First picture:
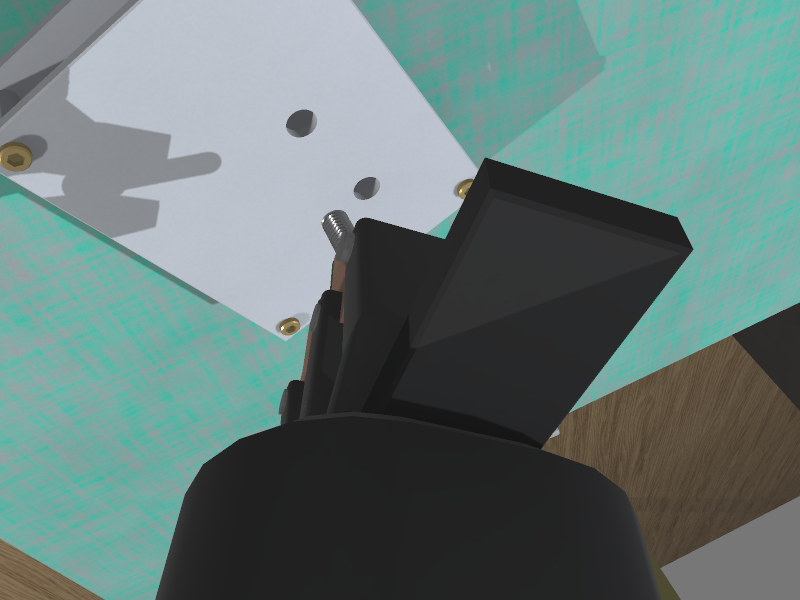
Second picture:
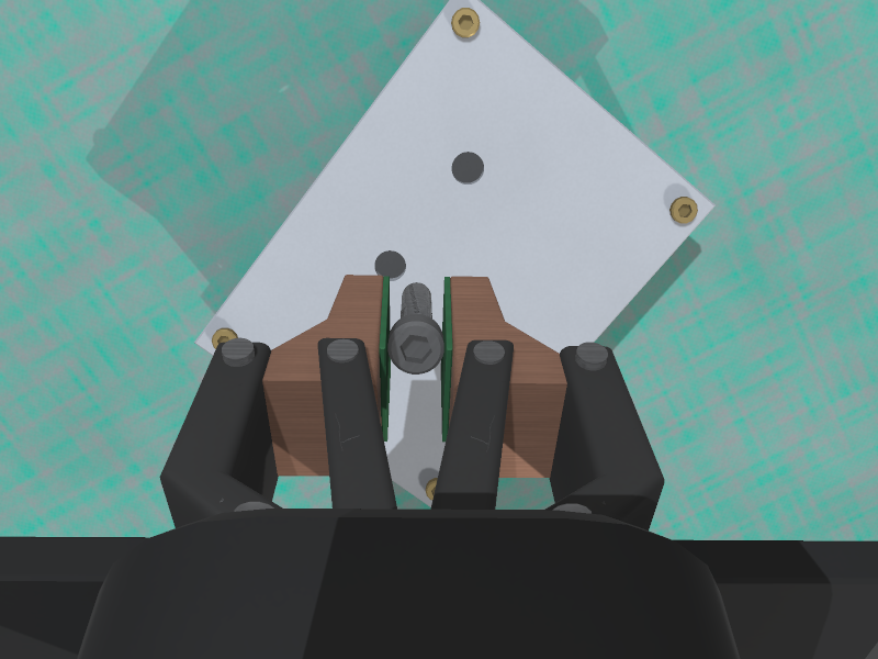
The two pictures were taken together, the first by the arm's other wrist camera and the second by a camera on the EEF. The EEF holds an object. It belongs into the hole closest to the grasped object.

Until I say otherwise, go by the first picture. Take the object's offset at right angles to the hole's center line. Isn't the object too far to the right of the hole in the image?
No
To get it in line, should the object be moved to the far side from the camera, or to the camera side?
To the camera side, 5 mm.
